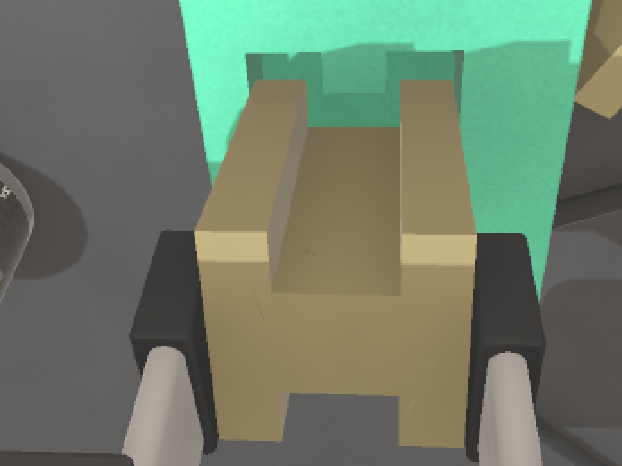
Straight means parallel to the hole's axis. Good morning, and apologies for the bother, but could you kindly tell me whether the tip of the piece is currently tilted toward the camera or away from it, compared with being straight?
Away

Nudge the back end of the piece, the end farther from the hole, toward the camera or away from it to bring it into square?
Away from it

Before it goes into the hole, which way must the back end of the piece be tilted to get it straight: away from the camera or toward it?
The back end must be tilted 13° away from the camera.
